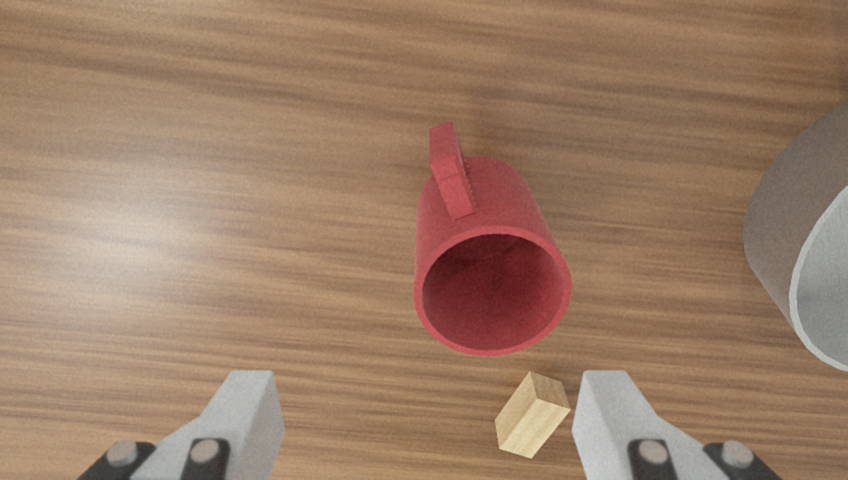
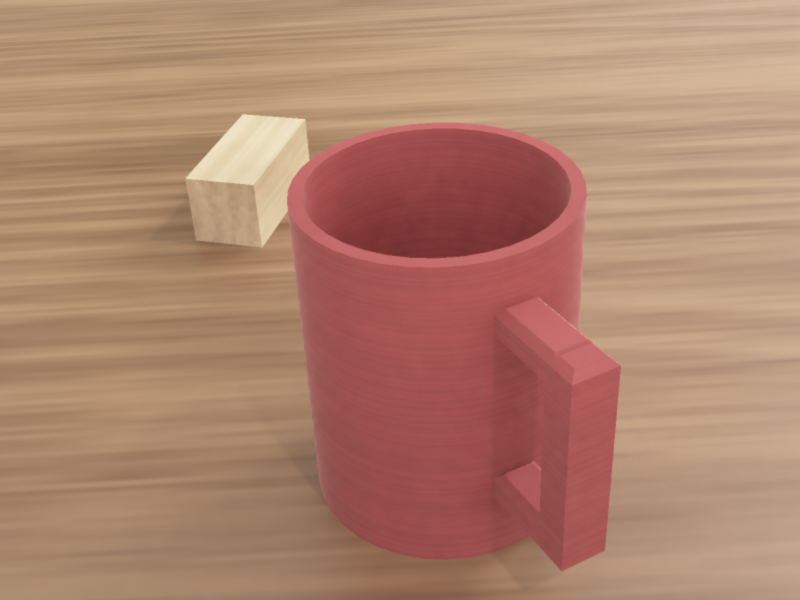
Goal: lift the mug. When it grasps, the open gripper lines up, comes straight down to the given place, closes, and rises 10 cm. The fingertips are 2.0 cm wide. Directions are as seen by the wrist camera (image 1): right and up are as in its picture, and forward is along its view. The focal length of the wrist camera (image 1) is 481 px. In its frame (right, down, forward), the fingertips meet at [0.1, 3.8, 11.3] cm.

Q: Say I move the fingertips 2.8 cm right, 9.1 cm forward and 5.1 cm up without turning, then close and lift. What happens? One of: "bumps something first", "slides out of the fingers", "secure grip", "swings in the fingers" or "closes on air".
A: slides out of the fingers
